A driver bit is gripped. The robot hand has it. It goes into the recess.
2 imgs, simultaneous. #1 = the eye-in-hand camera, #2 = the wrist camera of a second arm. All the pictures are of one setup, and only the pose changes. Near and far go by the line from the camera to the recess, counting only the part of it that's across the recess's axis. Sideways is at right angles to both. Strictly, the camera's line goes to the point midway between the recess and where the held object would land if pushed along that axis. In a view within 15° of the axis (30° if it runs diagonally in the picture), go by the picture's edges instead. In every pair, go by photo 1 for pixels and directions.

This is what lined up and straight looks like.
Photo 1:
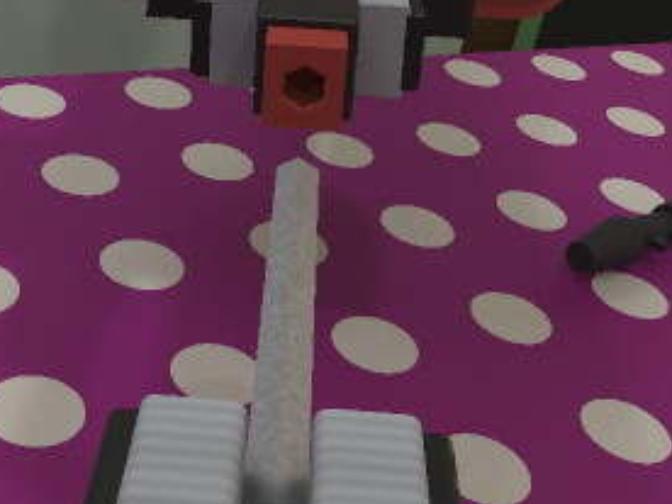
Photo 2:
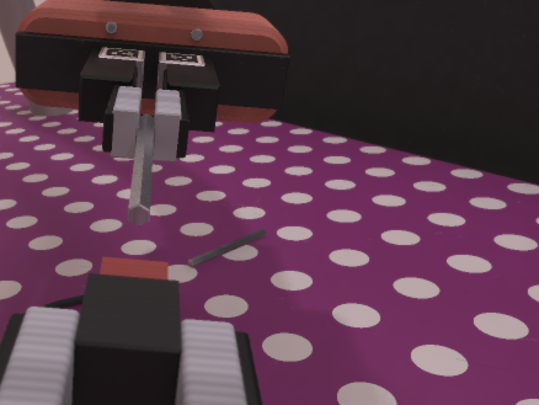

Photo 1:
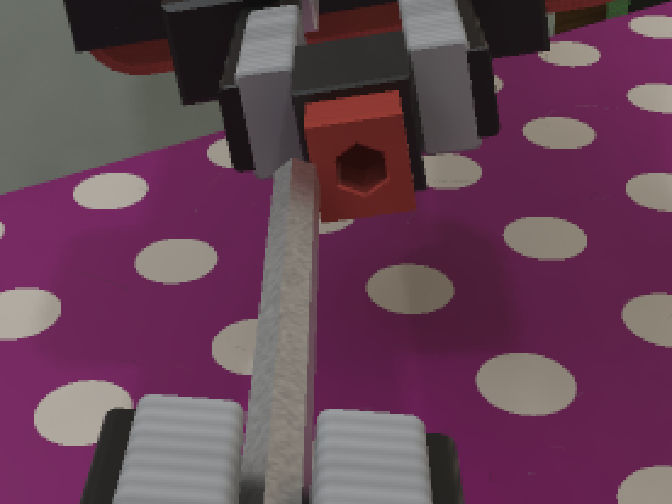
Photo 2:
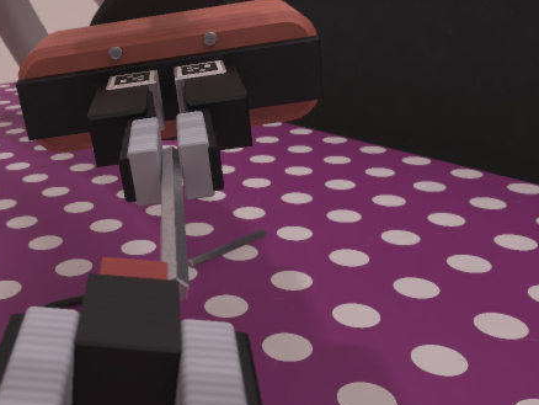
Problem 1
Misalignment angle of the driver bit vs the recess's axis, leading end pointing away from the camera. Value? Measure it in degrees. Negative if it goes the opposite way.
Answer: 0
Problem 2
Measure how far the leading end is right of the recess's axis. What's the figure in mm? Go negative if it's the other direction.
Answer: -6.9
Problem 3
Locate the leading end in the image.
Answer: [297, 177]

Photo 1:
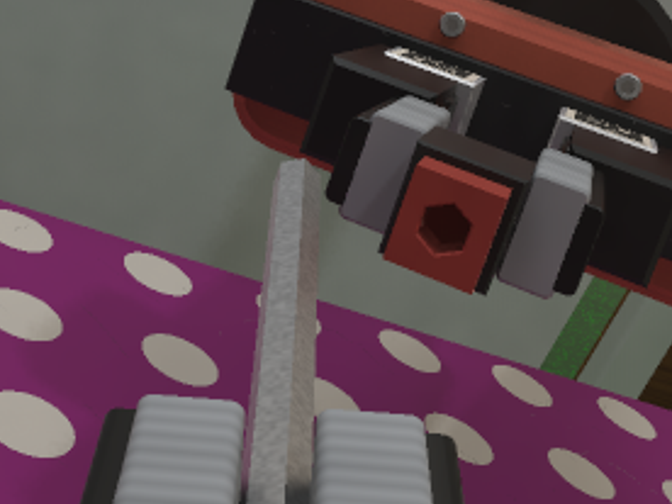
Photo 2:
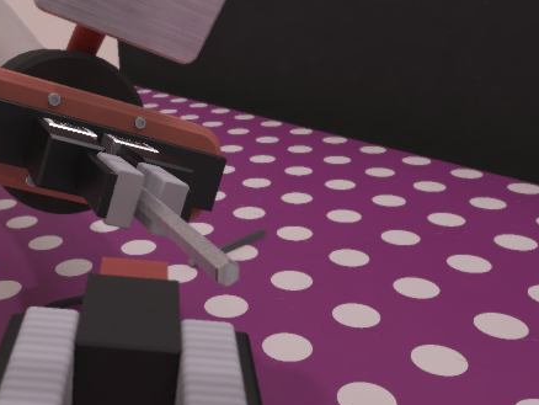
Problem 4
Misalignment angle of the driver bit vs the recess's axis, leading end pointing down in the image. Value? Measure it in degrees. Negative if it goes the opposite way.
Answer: -16
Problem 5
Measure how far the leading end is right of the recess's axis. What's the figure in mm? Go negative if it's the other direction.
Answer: -15.3
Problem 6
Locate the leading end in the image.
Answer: [297, 177]

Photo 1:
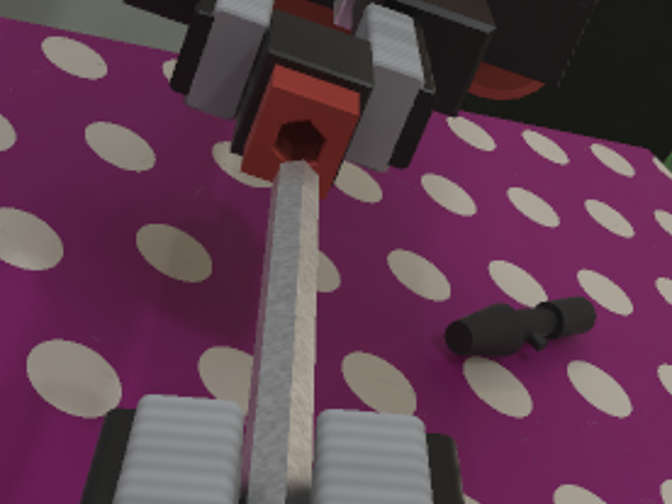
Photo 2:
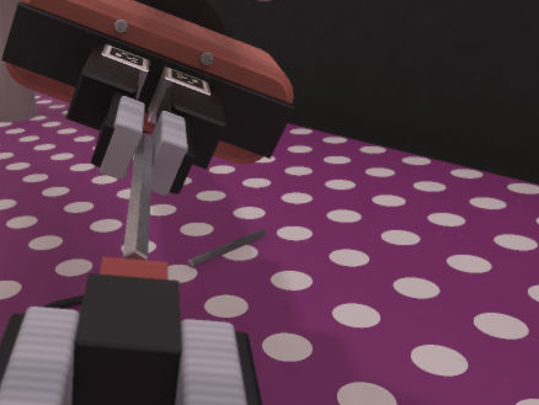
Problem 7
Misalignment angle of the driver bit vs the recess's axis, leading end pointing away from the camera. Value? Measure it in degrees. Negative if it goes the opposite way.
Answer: 0
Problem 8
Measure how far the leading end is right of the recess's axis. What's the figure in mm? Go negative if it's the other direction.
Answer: -0.1
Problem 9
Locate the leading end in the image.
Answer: [295, 179]

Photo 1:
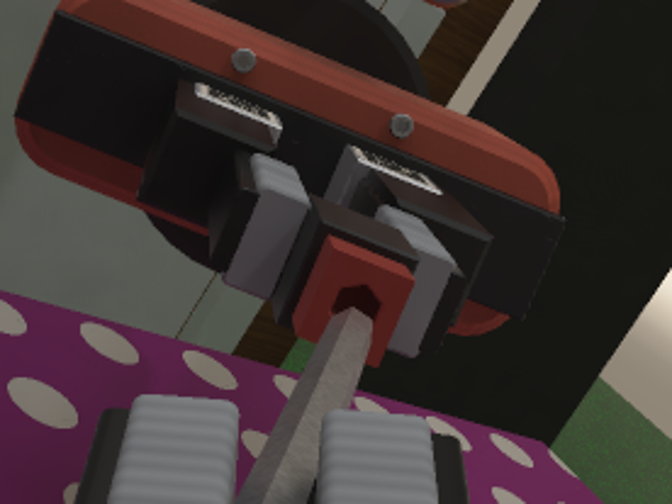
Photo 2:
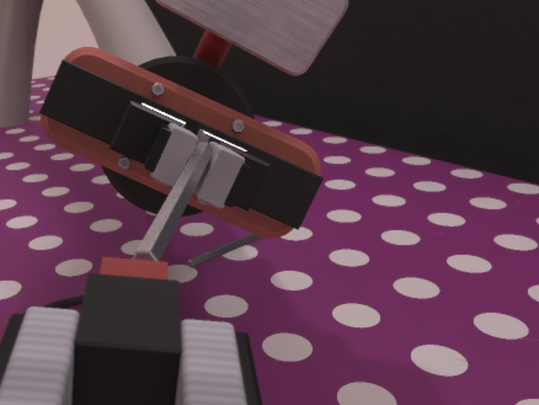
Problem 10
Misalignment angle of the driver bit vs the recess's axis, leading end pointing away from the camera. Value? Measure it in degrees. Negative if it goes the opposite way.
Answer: +9
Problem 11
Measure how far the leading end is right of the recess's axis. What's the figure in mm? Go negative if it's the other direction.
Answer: -1.4
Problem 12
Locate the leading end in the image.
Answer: [351, 329]
